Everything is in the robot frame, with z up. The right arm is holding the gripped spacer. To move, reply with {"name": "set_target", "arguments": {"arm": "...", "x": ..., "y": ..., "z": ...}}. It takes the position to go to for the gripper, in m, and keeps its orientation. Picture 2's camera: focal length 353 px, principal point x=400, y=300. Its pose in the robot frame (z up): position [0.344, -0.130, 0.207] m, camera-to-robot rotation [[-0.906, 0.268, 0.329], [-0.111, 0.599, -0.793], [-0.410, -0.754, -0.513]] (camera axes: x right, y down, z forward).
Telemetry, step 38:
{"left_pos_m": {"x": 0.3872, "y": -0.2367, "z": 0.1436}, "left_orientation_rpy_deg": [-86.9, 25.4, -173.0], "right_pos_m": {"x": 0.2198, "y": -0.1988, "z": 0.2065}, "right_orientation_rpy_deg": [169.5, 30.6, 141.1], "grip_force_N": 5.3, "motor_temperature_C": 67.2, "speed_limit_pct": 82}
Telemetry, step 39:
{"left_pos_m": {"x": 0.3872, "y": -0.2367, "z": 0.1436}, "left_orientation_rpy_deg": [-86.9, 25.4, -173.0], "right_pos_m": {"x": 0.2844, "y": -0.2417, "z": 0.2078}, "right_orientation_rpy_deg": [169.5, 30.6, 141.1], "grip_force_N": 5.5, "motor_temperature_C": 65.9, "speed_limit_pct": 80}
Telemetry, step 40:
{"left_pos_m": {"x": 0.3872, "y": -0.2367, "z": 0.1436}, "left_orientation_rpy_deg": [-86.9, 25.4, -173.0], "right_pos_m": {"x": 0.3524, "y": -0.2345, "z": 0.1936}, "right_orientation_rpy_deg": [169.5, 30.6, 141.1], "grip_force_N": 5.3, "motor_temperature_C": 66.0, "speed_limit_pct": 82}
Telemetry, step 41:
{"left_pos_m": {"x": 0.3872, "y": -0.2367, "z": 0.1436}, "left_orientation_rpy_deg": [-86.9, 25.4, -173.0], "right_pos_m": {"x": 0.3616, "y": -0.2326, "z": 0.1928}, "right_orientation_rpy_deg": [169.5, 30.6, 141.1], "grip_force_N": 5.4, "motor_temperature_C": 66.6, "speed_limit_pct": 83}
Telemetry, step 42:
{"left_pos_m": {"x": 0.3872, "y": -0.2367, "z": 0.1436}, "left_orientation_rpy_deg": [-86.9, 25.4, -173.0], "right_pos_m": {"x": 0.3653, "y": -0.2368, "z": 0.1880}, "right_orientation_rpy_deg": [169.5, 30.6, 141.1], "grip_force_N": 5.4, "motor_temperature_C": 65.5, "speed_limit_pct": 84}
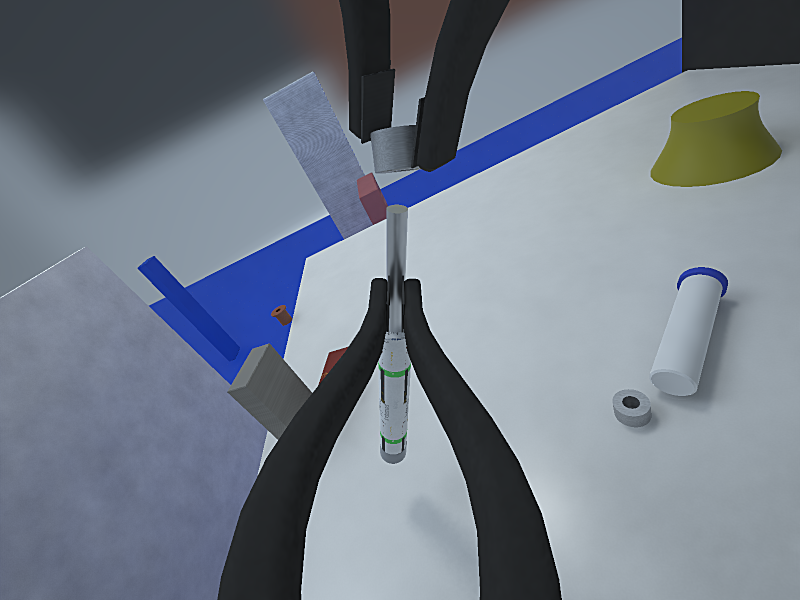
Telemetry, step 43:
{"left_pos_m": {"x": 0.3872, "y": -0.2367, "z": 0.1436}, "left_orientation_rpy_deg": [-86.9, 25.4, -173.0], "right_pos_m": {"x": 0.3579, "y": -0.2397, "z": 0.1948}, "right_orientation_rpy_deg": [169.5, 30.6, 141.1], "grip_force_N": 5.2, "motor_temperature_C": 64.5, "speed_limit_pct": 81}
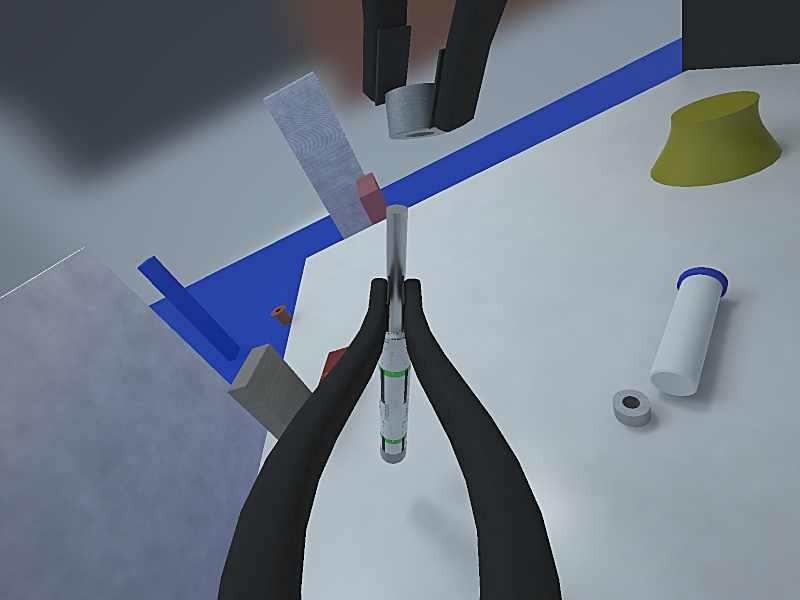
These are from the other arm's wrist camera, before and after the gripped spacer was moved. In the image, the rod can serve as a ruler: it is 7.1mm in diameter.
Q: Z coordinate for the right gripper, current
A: 0.1948
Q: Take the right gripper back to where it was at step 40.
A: {"name": "set_target", "arguments": {"arm": "right", "x": 0.3524, "y": -0.2345, "z": 0.1936}}
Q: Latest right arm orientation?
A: [169.5, 30.6, 141.1]
